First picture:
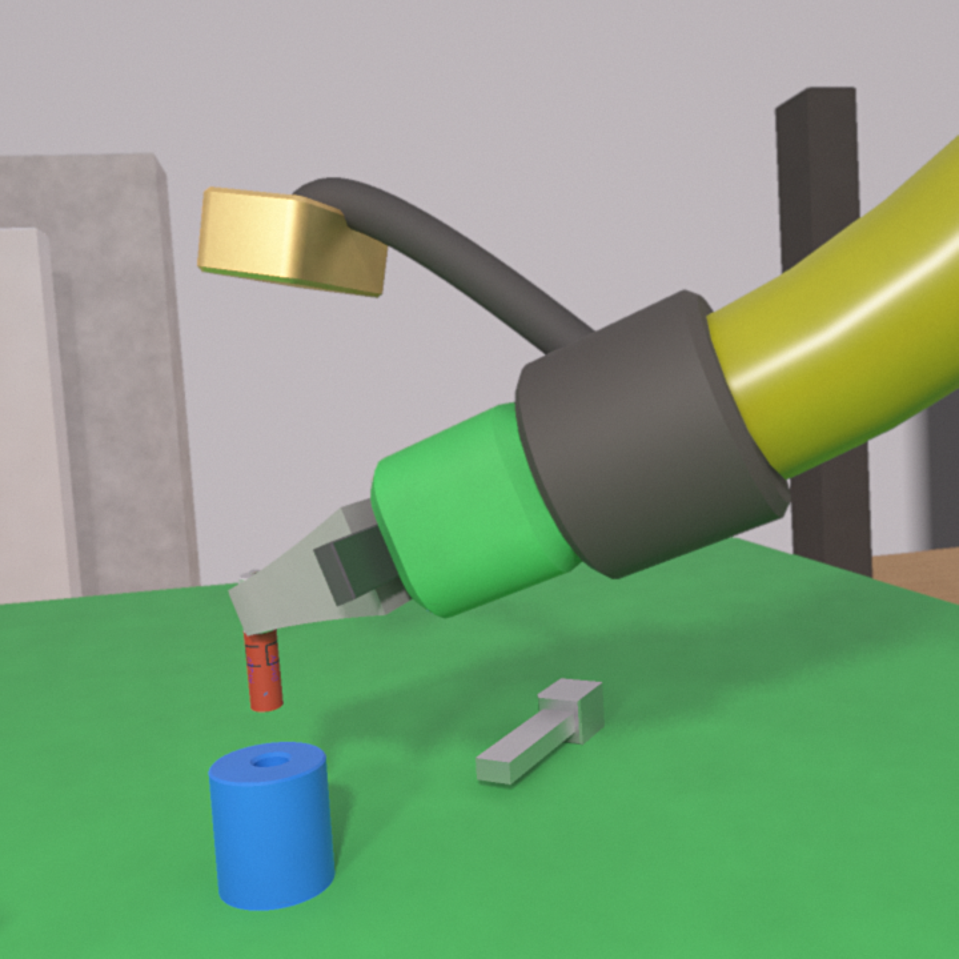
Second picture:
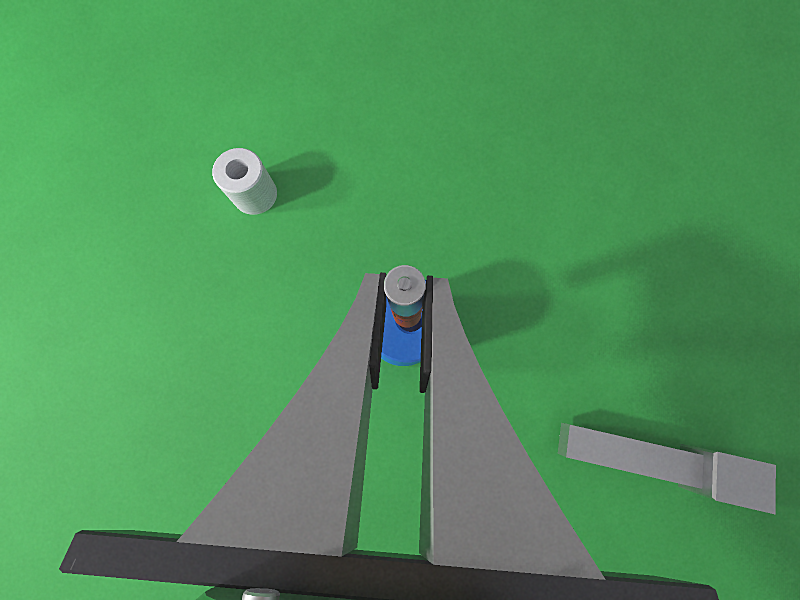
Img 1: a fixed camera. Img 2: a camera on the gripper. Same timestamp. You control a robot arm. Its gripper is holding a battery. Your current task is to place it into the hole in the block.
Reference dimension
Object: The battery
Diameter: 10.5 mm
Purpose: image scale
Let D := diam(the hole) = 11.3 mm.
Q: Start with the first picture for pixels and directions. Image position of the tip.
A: (267, 706)
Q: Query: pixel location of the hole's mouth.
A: (271, 759)
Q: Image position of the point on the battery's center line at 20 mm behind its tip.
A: (261, 647)
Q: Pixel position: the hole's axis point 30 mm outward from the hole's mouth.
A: (263, 669)
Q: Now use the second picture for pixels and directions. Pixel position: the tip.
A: (407, 313)
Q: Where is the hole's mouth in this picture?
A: (410, 318)
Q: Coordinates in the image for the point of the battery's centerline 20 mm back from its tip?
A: (406, 303)
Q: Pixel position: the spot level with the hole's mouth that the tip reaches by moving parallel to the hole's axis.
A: (405, 321)
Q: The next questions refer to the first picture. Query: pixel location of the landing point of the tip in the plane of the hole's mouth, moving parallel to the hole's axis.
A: (271, 762)
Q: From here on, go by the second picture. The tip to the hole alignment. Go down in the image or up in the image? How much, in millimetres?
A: 1.5 mm up
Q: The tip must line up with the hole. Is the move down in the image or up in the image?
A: Up
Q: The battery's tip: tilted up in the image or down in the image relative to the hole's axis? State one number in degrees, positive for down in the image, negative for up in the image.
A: -1
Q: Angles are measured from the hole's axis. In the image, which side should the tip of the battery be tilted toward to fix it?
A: Left
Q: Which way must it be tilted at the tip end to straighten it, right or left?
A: left
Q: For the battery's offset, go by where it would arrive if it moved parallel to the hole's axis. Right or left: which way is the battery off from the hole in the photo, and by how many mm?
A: Left, 2.4 mm
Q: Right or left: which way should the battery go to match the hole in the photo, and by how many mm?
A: Right, 2.4 mm
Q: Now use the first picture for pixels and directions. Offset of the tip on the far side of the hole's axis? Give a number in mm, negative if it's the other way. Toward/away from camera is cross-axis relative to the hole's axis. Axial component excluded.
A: -2.8
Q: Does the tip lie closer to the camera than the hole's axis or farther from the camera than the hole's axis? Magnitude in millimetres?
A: 2.8 mm closer
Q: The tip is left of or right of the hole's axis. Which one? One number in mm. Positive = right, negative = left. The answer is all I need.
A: +0.1
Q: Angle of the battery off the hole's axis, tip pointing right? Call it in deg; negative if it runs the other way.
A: +1
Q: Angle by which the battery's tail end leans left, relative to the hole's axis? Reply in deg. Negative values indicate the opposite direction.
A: +1
